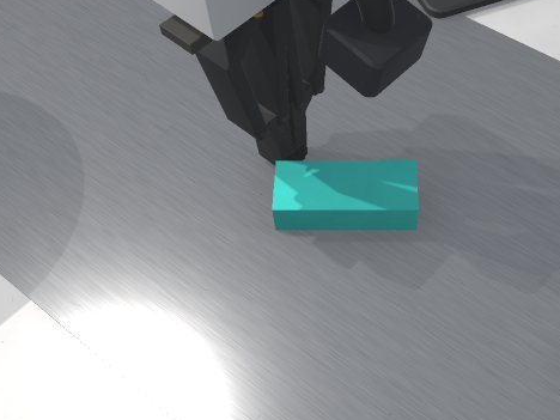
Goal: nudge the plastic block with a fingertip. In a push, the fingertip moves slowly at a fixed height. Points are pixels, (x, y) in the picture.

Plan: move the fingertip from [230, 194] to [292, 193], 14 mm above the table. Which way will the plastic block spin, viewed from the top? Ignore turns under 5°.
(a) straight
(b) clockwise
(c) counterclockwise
a
